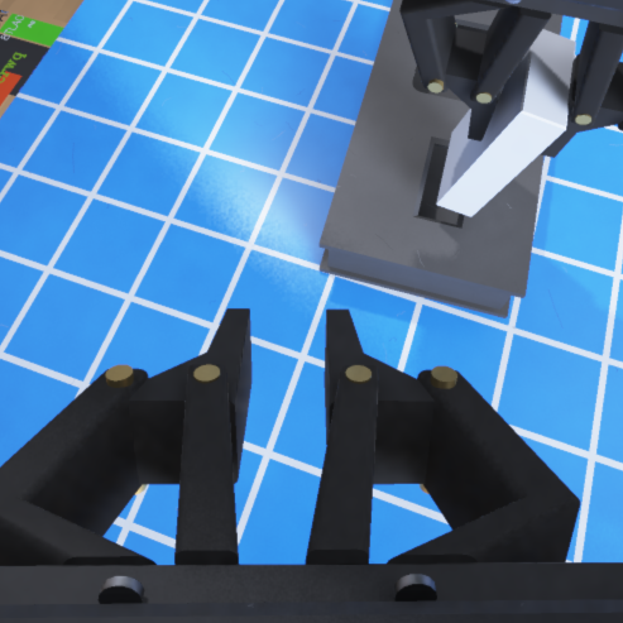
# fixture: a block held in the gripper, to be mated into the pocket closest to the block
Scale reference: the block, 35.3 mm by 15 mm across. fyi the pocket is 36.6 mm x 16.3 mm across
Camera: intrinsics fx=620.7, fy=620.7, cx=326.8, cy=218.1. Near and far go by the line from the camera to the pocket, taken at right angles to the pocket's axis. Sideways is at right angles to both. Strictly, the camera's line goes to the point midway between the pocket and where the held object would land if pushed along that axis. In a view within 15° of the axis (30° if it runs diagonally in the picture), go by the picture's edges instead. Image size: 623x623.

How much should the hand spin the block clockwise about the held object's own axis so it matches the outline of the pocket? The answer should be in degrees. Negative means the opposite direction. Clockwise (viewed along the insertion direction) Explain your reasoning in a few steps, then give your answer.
Across its lower end, its midline runs from x=445, y=168 to x=476, y=179
Matched to the pocket, that would run from x=445, y=168 to x=476, y=179
So it's rolled about 0°
=> 0

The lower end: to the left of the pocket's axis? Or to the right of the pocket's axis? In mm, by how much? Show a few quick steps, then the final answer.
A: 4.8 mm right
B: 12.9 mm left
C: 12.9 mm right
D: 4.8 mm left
Lower end at x=460, y=174, pocket at x=446, y=180
Gap along the axis ≈ 7.8 mm
Pushed straight in, it lands at x=457, y=183
Its miss has a component of 11.5 px to the right
Scale that way ≈ 2.42 px/mm
Offset = 11.5 / 2.42 = 4.8 mm
=> A

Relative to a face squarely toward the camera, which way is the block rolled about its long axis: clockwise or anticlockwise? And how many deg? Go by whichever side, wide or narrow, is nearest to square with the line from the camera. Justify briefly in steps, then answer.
Across its lower end, its midline runs from x=445, y=168 to x=476, y=179
Square to the camera, that would run from x=447, y=163 to x=473, y=185
So it's rolled about 25° anticlockwise
=> 25° anticlockwise

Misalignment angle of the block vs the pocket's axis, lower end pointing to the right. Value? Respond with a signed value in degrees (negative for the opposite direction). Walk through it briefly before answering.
Lower end at x=460, y=174
50 mm back along its center line: x=521, y=106
If it were straight, that would be at x=490, y=97
The difference has a component of 32.2 px to the right
At about 3.05 px/mm, that's 32.2 / 3.05 = 10.6 mm
Its back end leans asin(10.6 / 50) = 12° that way, so its lower end points to the left
=> -12

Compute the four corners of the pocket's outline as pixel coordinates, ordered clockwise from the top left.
x=435, y=141, x=472, y=149, x=457, y=223, x=418, y=213

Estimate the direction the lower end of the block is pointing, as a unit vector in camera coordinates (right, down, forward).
[-0.21, 0.39, 0.90]

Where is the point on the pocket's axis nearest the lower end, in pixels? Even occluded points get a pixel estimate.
x=449, y=171

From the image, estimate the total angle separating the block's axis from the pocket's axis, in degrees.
12
